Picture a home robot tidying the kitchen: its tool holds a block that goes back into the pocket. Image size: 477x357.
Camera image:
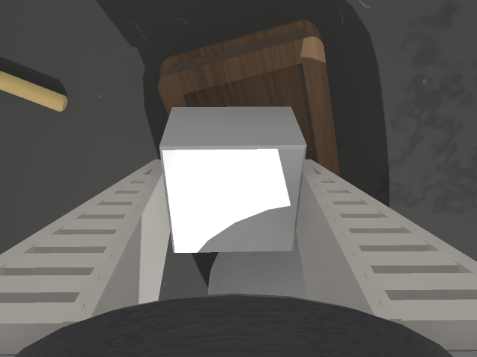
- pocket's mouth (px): (255, 133)
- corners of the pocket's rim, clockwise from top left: (182, 94), (302, 62), (319, 168), (216, 191)
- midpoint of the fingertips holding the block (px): (233, 184)
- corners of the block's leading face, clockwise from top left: (174, 108), (288, 107), (280, 198), (183, 199)
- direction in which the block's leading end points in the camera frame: [-0.03, -0.55, 0.84]
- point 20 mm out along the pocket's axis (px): (259, 164)
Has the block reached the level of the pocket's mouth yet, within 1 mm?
yes
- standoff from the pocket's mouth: 0.9 mm
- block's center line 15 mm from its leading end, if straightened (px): (231, 181)
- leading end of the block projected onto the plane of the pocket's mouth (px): (232, 155)
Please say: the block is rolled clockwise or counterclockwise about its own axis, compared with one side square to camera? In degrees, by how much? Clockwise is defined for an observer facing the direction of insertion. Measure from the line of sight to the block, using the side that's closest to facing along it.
1.5 deg clockwise
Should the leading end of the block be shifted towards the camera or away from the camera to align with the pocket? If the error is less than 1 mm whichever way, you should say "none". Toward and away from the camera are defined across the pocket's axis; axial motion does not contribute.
towards
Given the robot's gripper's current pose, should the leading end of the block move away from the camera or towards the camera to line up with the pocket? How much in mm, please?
7.5 mm towards
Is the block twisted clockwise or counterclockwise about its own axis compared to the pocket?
clockwise
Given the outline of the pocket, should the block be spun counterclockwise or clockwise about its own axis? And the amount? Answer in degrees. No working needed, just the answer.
15.0 deg counterclockwise
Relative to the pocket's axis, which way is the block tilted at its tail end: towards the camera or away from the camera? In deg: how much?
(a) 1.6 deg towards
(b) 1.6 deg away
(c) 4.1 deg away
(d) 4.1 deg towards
b
